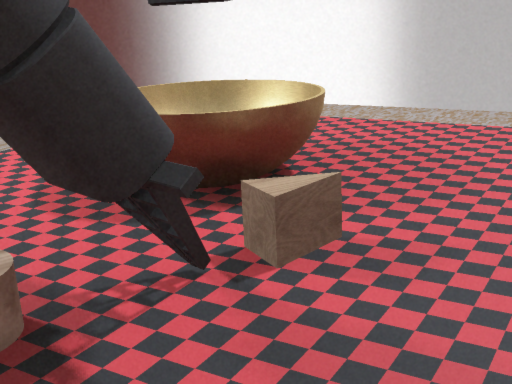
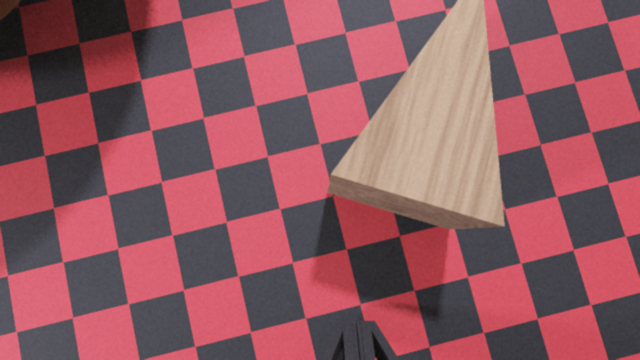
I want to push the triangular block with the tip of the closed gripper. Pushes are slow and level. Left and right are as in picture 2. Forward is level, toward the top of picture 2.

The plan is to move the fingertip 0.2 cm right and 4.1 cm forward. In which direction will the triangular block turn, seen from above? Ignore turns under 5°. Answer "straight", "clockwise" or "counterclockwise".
clockwise
